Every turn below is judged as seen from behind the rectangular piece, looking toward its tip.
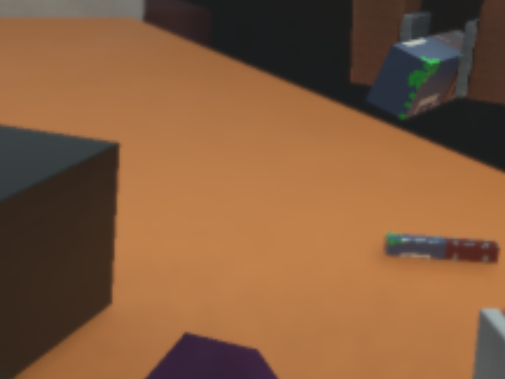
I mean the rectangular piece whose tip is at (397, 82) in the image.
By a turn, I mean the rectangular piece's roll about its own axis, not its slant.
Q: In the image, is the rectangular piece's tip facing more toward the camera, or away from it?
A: Toward

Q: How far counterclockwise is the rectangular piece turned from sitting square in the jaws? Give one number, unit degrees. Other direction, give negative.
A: 18
